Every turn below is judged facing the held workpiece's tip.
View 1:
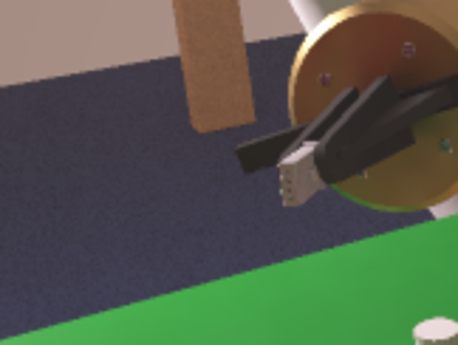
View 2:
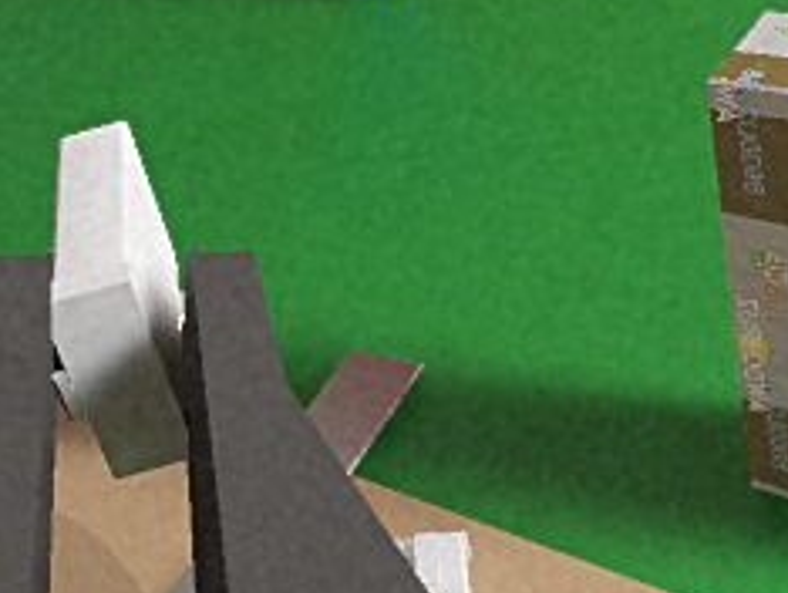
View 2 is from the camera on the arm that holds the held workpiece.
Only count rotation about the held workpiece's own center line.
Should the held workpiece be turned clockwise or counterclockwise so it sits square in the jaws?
counterclockwise

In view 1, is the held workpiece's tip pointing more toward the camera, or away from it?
toward

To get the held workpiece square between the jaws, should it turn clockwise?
no
